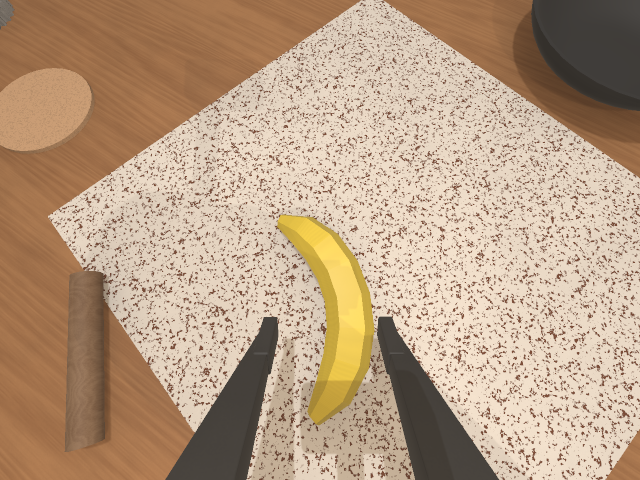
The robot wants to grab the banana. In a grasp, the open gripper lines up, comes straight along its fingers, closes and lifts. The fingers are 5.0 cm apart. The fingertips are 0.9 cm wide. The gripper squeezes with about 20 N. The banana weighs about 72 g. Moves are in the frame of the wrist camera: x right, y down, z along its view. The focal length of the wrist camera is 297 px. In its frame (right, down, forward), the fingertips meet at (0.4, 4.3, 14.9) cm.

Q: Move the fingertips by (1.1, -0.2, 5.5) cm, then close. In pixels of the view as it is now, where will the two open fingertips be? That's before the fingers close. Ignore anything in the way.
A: (305, 300) and (377, 300)

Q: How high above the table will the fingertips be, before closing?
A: 1.0 cm

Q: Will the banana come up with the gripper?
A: Yes

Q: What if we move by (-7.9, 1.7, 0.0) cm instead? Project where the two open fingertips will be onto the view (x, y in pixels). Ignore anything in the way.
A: (122, 360) and (220, 360)

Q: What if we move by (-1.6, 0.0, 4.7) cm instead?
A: (263, 305) and (339, 305)

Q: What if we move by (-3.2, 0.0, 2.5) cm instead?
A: (228, 314) and (313, 313)

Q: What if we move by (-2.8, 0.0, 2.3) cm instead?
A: (236, 314) and (321, 314)

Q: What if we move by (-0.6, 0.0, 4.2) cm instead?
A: (277, 307) and (355, 307)

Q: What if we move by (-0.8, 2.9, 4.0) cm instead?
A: (275, 352) and (353, 352)

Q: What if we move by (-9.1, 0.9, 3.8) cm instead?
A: (142, 322) and (221, 322)

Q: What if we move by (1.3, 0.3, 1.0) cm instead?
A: (304, 326) and (397, 325)
